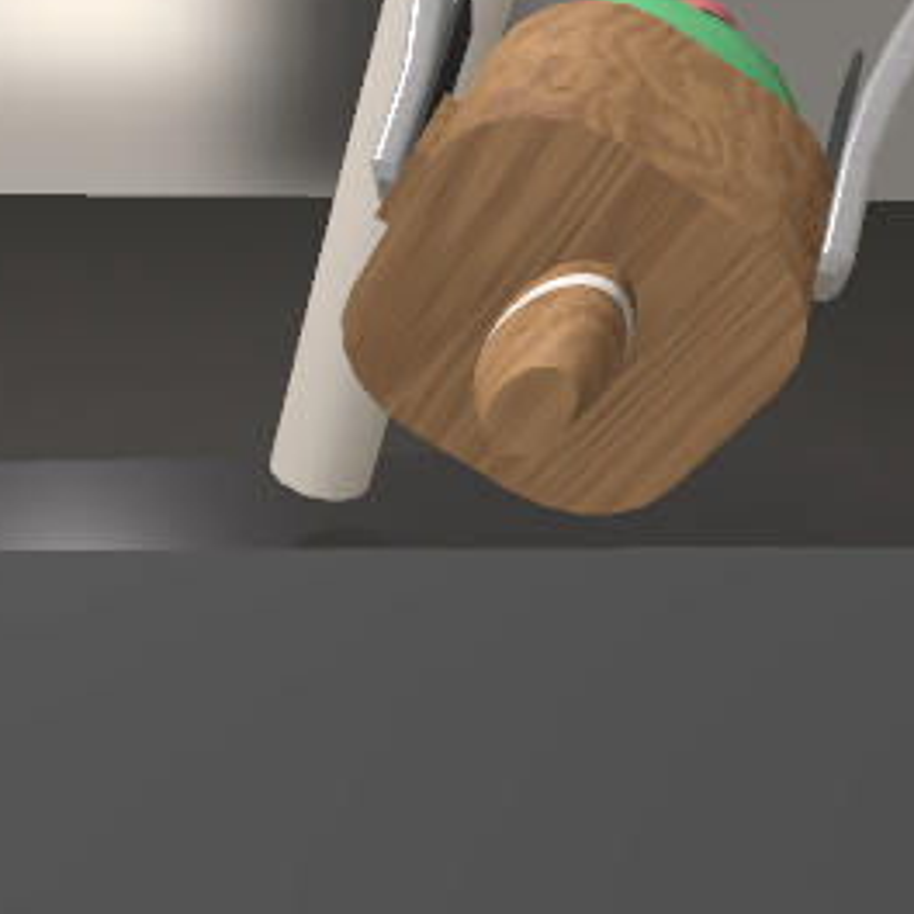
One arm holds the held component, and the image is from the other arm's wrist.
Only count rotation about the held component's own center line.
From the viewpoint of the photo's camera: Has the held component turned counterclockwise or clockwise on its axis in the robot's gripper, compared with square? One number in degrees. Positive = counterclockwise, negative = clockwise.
-23.9
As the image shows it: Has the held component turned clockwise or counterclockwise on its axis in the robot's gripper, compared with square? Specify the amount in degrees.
clockwise, 23.9°
